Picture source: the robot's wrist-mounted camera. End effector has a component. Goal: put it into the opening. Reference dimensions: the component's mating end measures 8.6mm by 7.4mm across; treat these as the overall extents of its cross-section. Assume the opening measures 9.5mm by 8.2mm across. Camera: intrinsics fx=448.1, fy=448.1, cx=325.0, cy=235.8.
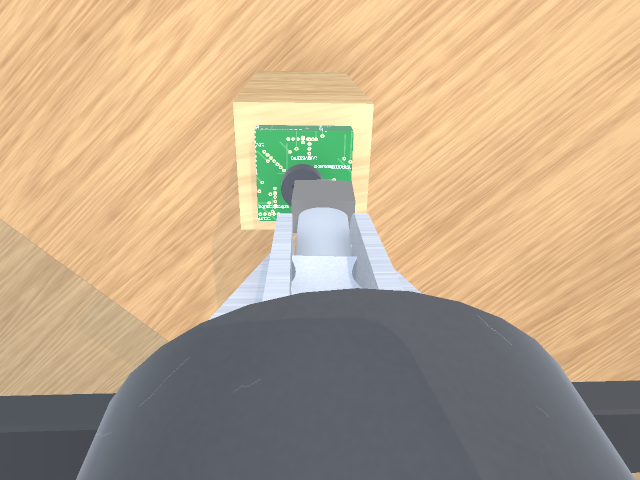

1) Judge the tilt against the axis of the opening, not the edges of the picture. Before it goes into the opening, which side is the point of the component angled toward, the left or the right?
It's angled toward the right.
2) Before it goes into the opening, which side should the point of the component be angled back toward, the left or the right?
It should be angled back toward the left.
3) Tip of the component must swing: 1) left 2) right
1
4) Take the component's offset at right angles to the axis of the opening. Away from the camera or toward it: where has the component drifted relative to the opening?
Toward it
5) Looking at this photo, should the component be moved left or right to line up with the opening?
It should be moved left.
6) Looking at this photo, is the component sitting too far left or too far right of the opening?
It's sitting too far right.
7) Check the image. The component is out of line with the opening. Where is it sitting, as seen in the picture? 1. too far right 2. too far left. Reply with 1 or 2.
1
